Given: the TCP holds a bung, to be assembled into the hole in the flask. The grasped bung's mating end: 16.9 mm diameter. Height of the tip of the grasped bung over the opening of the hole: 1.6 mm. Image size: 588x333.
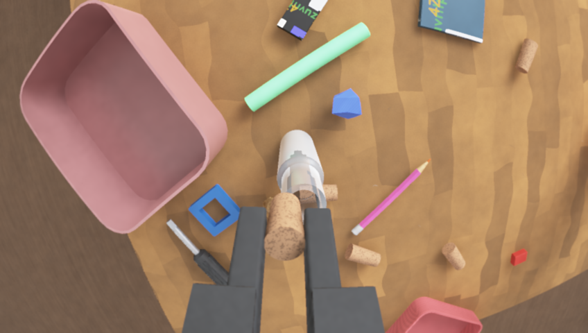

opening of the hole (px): [303, 205]
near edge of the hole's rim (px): [303, 189]
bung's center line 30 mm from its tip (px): [284, 237]
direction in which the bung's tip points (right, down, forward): [-0.02, -0.36, 0.93]
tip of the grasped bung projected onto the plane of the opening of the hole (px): [285, 204]
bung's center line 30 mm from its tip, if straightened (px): [284, 233]

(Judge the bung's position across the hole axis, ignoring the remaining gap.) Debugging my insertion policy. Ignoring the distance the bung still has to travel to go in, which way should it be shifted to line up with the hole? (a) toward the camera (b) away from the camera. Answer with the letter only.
b

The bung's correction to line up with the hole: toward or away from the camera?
Away

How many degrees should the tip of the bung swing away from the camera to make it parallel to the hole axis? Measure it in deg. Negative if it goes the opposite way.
3
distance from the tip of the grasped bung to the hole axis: 9.7 mm
